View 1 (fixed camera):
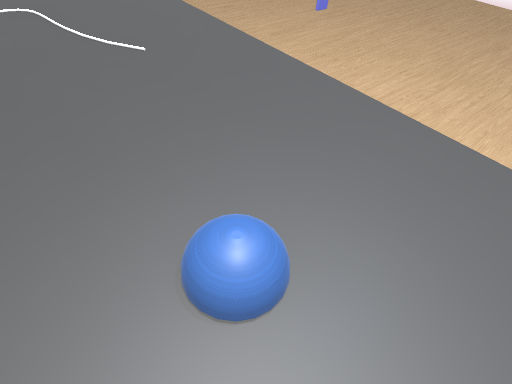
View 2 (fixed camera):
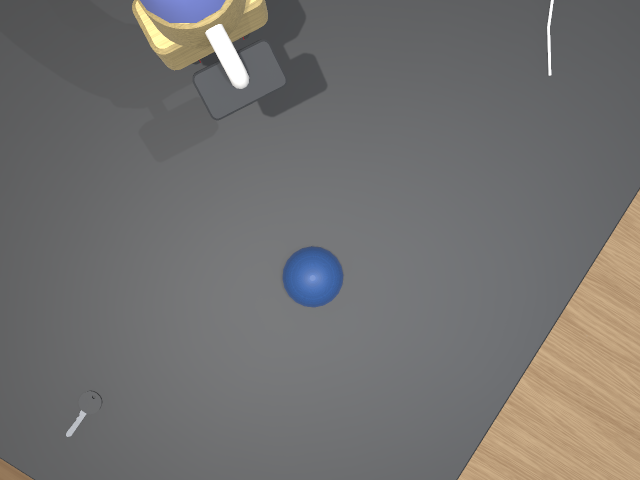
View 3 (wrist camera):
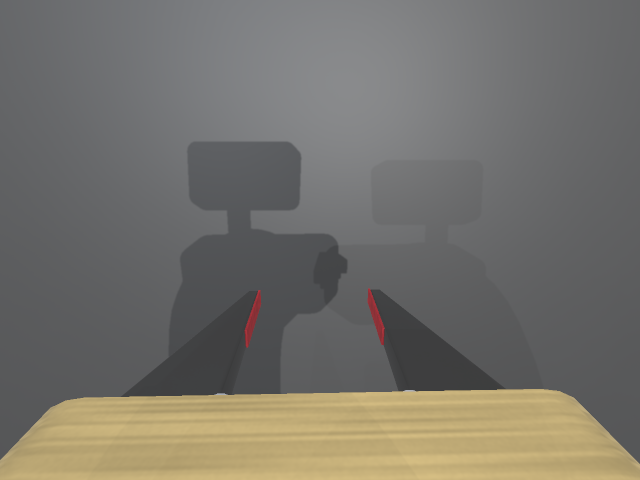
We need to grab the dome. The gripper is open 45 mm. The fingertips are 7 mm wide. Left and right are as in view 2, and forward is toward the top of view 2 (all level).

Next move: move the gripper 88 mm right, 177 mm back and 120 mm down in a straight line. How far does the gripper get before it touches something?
About 212 mm
